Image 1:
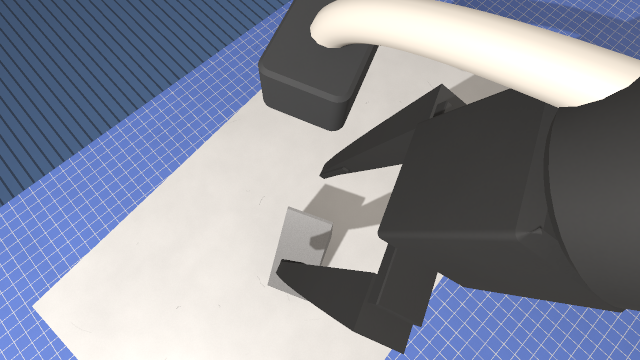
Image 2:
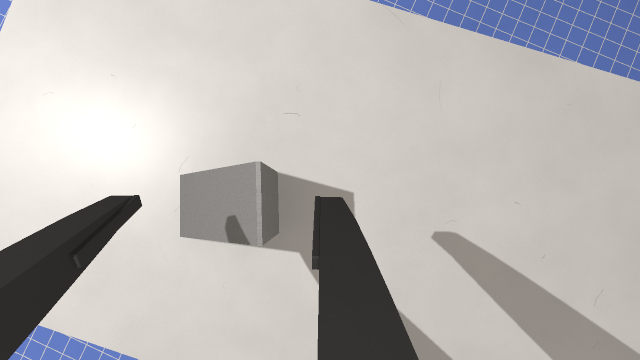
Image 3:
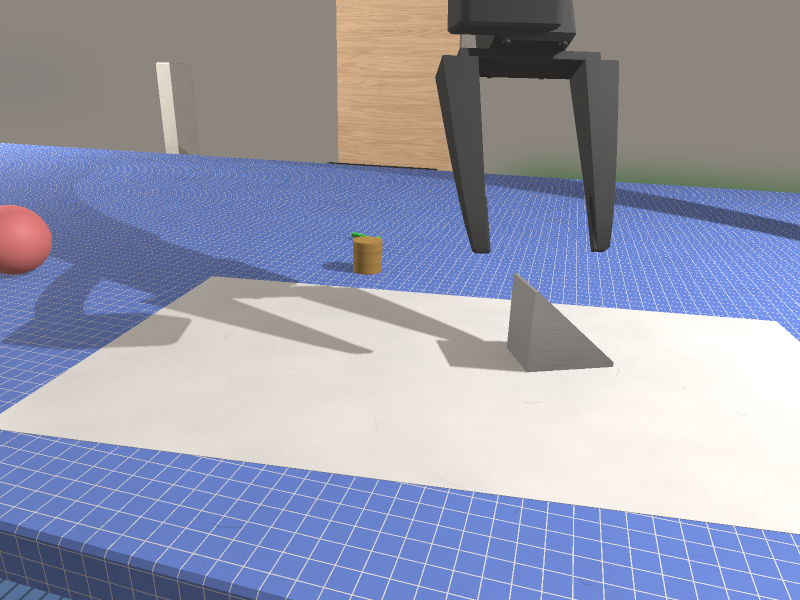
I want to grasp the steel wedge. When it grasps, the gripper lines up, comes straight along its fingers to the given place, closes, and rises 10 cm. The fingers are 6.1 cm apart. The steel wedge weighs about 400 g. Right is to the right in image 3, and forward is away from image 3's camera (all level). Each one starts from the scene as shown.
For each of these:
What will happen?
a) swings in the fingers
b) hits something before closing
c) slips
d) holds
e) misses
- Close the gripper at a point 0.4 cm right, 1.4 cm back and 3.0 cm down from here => a
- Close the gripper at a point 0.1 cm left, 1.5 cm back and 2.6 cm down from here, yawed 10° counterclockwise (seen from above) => a
